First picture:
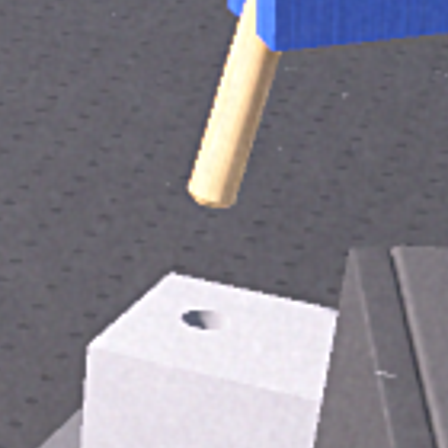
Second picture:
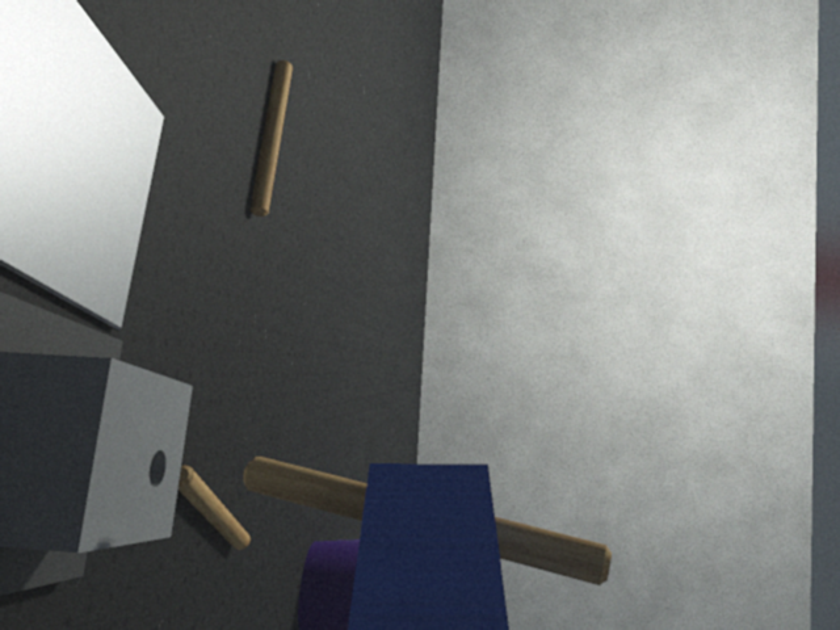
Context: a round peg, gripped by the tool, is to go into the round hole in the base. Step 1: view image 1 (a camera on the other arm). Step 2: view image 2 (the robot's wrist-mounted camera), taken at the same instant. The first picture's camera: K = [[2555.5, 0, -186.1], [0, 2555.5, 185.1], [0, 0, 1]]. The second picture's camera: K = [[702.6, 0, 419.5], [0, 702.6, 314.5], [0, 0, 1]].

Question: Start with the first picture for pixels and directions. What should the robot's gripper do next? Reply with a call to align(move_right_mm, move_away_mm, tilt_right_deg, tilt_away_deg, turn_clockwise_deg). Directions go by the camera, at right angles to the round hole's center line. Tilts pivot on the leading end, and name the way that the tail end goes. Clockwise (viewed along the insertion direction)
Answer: align(0.8, 0.3, -12, -6, 0)
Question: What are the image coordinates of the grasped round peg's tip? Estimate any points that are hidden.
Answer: [209, 202]
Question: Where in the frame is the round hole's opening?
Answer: [205, 319]
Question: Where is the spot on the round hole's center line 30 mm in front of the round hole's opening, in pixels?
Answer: [224, 107]
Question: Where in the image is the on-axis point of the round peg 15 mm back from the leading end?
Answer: [242, 95]
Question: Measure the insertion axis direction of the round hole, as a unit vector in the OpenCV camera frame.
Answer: [-0.02, 0.94, 0.35]
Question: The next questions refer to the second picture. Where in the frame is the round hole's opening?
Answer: [157, 468]
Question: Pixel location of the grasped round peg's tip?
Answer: [249, 472]
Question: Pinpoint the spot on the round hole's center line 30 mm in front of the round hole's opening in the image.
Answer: [319, 480]
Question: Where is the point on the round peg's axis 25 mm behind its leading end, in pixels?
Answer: [377, 505]
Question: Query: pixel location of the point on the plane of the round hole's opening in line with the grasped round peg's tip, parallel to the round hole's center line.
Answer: [160, 465]
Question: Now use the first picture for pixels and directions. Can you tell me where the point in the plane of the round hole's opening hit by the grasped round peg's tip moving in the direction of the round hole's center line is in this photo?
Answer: [199, 319]
